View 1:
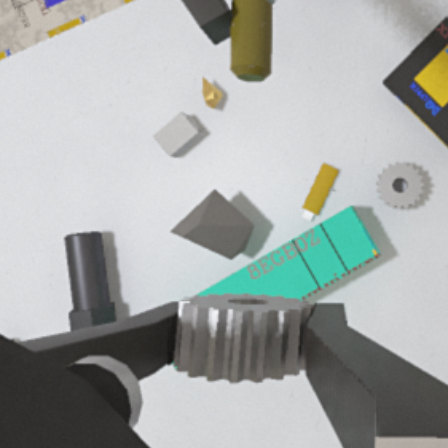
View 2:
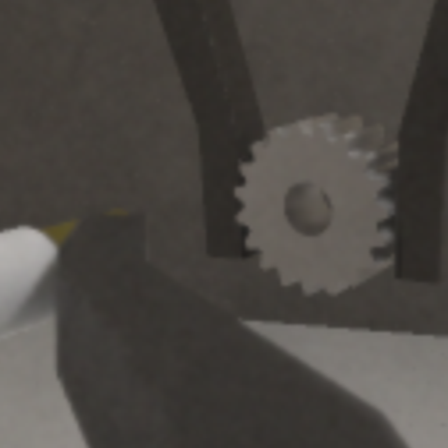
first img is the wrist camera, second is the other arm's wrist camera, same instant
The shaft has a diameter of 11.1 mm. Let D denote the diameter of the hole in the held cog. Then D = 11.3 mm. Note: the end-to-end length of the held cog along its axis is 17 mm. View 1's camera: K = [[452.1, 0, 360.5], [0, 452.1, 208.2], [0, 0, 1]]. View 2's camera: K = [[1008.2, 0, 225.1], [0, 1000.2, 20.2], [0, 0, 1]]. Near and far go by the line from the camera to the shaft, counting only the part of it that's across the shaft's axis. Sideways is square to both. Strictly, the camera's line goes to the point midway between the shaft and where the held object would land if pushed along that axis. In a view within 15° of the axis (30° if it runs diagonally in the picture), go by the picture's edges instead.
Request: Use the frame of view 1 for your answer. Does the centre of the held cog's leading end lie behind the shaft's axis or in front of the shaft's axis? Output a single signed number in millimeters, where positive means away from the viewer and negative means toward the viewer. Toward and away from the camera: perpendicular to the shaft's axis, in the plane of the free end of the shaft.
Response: 4.5
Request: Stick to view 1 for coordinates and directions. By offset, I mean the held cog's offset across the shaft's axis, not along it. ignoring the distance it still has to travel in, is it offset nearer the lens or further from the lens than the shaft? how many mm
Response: further from the lens, 4.5 mm
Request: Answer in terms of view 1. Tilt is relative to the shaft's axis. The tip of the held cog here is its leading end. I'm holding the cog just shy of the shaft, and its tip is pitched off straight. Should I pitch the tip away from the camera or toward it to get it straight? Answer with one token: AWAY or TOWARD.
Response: TOWARD
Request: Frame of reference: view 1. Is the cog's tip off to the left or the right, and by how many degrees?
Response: The right, 4°
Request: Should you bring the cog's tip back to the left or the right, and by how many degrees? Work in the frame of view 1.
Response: The left, 4°
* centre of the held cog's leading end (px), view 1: [248, 301]
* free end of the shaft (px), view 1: [250, 78]
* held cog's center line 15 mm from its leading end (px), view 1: [244, 356]
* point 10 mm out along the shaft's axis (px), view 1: [250, 115]
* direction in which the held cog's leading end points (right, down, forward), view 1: [0.07, -0.99, 0.08]
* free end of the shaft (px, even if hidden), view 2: [127, 244]
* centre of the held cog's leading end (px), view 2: [307, 209]
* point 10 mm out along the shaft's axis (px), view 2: [164, 232]
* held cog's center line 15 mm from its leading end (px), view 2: [341, 194]
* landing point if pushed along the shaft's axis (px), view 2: [130, 273]
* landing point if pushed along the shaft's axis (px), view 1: [252, 83]
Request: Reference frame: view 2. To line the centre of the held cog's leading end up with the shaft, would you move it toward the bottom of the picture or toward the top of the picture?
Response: up
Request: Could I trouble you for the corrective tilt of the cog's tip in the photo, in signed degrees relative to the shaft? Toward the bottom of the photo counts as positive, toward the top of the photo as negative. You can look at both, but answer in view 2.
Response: -2°
